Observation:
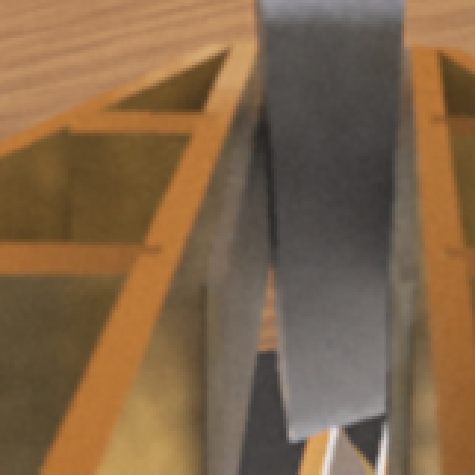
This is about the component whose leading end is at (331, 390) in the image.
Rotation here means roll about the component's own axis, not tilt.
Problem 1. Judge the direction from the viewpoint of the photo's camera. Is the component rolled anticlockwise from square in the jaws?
yes
